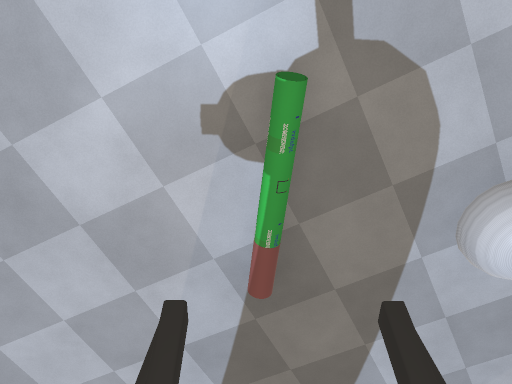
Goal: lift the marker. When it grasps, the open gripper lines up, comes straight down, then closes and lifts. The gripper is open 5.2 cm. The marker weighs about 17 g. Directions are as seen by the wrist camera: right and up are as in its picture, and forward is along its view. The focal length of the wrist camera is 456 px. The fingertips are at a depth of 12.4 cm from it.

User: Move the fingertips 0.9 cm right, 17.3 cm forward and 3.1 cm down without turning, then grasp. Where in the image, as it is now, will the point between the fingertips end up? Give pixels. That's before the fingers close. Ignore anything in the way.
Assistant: (281, 288)

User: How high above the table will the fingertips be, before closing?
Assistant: 0.7 cm

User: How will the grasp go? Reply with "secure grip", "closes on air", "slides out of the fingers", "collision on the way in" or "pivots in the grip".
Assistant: secure grip

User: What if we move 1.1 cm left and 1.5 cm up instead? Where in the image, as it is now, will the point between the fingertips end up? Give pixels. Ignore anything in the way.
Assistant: (244, 256)

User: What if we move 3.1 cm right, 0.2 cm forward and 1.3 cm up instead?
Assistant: (395, 261)
